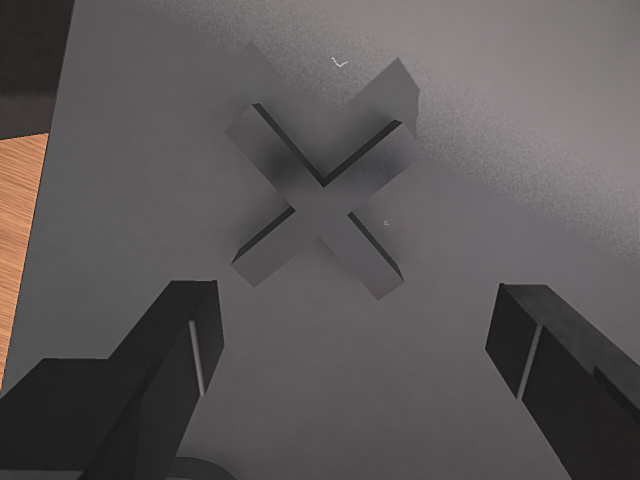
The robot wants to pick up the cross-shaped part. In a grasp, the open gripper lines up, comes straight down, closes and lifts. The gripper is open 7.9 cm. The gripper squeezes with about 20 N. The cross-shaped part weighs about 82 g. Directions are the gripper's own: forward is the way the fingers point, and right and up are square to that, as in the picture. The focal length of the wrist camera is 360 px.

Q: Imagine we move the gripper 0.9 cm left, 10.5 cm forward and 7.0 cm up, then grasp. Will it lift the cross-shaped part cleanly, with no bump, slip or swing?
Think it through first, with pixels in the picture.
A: Open fingertips: [246, 71] and [407, 72]
Their height above the table: 0.7 cm
Way in: clear.
Between the pads: nothing. They close 0.3 cm to the side of it.
Answer: No

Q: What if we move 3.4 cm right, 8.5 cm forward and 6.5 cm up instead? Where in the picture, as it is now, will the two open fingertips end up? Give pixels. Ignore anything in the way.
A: [334, 81] and [513, 82]

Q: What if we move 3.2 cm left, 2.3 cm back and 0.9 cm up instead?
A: [49, 337] and [399, 342]
